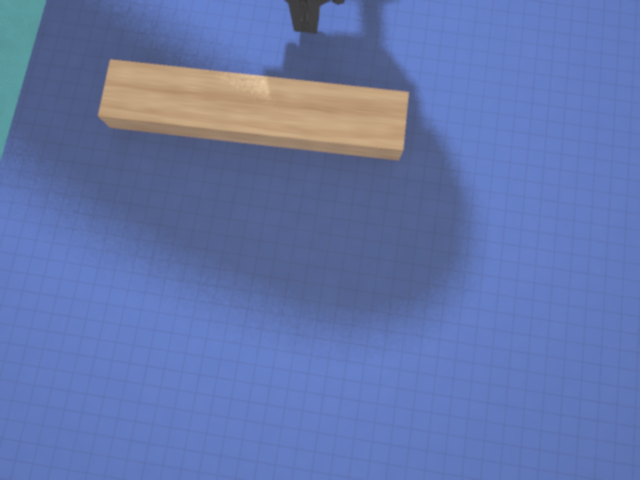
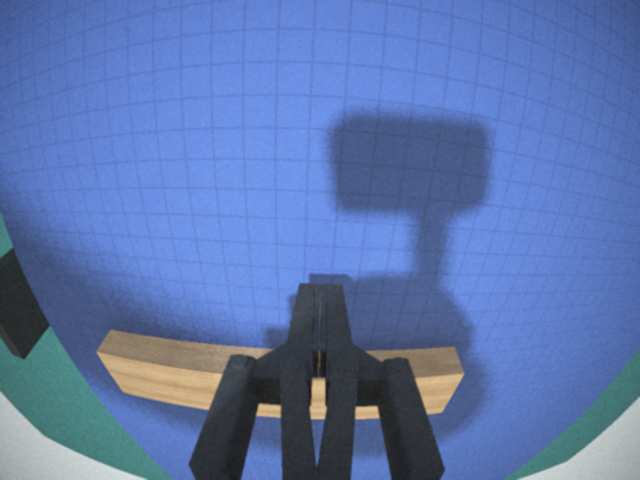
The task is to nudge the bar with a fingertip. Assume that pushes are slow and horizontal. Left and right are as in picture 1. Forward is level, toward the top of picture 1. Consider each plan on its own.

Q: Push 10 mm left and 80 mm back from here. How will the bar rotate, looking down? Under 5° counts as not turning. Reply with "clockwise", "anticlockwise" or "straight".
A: clockwise

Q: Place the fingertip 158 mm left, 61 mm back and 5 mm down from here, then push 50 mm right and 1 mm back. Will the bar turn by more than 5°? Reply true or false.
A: false

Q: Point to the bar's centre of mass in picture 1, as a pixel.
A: [255, 110]

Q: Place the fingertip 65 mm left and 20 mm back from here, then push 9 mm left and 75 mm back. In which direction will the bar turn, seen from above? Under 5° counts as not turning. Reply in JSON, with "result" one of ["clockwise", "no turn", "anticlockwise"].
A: {"result": "anticlockwise"}

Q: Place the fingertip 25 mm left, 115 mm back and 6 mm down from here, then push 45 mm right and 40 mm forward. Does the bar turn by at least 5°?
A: Yes

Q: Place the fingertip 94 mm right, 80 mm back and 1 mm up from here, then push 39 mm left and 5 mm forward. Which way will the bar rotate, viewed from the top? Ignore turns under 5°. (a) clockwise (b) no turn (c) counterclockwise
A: b

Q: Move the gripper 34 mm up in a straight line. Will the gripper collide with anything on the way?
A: No

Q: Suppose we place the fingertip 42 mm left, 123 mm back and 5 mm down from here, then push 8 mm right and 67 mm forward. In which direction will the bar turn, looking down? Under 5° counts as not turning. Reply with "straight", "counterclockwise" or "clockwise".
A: straight

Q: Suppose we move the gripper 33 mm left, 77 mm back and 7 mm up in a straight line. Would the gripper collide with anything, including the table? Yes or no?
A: Yes

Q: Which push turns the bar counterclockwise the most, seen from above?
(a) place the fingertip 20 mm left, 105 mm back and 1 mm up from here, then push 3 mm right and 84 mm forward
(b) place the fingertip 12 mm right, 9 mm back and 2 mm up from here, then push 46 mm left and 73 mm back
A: (a)

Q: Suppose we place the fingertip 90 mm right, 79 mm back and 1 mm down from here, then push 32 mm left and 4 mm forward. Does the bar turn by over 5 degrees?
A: No.

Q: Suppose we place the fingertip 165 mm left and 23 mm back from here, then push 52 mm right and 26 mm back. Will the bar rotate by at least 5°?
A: No.

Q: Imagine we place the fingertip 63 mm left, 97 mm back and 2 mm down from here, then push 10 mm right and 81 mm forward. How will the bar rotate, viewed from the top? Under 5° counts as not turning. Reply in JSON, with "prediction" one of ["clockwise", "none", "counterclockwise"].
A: {"prediction": "clockwise"}

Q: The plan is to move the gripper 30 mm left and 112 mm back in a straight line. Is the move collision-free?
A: No

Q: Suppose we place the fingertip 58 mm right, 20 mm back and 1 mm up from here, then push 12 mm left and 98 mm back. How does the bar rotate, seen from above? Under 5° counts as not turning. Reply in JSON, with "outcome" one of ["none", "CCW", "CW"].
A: {"outcome": "CW"}

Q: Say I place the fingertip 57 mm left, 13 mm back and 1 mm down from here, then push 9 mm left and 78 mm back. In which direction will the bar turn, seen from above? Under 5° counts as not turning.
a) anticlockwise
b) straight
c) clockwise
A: a

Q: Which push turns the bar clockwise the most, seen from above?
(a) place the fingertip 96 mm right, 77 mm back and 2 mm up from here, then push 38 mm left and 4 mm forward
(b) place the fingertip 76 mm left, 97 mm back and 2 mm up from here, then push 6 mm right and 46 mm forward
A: (b)

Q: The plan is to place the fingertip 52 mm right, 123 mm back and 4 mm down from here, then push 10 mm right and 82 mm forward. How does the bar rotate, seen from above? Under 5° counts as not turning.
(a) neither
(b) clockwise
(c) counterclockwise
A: c
